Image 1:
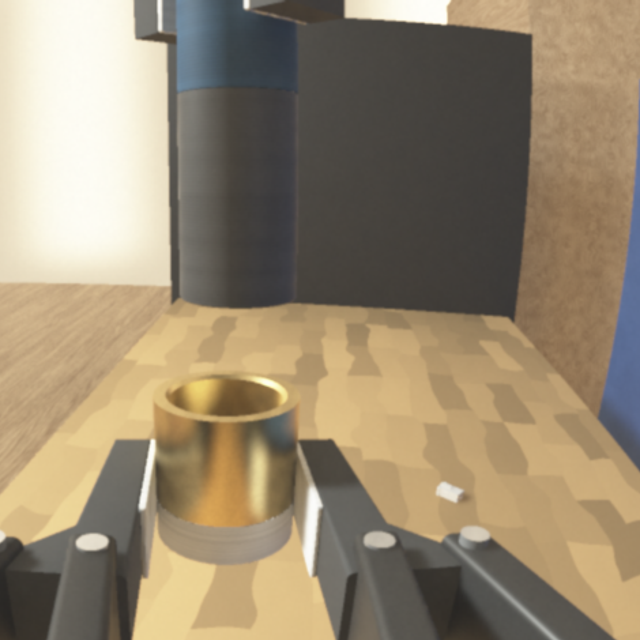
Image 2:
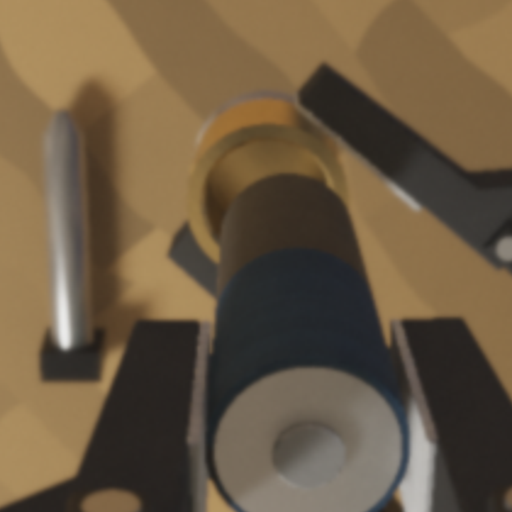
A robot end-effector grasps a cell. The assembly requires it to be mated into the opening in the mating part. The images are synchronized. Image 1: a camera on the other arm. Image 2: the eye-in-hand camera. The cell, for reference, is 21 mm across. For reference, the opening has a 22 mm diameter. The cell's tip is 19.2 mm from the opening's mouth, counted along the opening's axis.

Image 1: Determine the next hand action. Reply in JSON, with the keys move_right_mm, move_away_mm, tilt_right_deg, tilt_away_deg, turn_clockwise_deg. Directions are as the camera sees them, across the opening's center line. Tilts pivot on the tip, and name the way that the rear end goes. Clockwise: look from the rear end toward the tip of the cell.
{"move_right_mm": -2.0, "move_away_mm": 1.9, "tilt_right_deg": 0, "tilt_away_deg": 0, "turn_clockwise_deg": 0}
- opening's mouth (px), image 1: x=226, y=393
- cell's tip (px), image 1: x=238, y=297
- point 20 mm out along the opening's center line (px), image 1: x=227, y=291
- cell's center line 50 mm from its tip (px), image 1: x=237, y=20
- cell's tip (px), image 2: x=287, y=236
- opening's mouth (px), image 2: x=268, y=203
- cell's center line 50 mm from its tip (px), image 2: x=300, y=369
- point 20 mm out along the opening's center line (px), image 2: x=269, y=239
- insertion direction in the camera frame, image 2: [0.01, -0.28, 0.96]
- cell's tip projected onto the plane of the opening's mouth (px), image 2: x=284, y=202
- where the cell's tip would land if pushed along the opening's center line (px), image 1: x=237, y=397
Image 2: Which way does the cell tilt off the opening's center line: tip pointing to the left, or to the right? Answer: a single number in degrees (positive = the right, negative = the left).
0
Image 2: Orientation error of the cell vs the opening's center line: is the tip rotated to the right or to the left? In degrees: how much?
0°
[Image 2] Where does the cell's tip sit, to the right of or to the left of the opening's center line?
right
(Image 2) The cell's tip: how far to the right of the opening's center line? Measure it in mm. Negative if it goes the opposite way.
3
